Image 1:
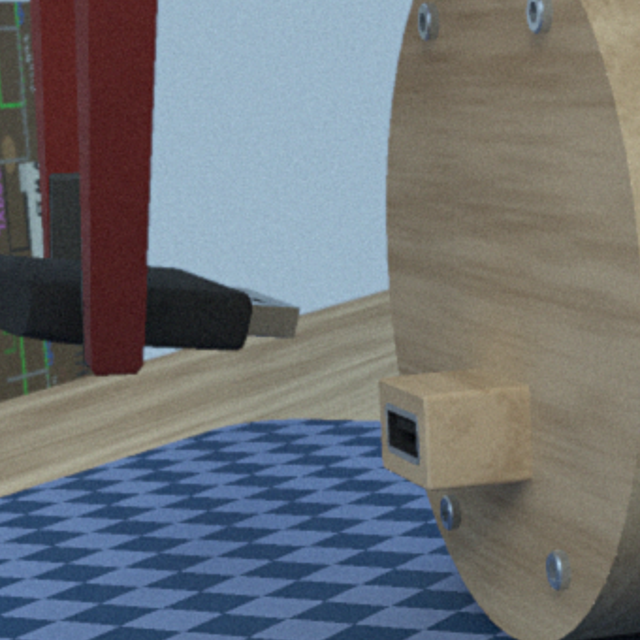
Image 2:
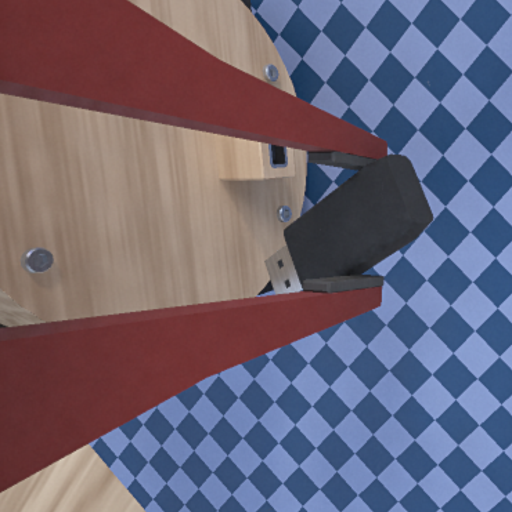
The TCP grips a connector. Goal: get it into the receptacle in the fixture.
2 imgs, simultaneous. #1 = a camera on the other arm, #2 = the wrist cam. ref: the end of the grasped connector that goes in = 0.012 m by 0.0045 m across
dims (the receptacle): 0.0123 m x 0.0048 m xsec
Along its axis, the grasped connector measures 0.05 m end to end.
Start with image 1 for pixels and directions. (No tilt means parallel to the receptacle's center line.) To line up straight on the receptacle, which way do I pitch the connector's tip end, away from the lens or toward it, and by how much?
Toward the lens, 30°
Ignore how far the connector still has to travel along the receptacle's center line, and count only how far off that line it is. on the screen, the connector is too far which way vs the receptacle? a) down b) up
b
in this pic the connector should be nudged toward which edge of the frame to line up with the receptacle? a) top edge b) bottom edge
b
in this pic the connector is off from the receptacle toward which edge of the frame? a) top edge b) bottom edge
a
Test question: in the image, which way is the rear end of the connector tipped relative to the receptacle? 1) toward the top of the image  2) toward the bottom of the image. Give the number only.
1
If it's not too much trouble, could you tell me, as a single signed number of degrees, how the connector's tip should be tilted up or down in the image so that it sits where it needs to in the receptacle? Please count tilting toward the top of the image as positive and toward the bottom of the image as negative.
+5°
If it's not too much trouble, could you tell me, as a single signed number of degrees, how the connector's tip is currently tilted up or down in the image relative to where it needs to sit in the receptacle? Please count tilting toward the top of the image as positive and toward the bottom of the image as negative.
-5°
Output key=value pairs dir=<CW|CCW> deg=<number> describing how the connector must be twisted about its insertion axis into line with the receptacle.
dir=CCW deg=10
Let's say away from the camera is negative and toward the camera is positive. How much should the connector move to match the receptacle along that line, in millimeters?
+32.6 mm
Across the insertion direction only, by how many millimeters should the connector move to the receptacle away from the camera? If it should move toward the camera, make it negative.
-32.6 mm
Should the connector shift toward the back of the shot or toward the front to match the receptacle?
Toward the front
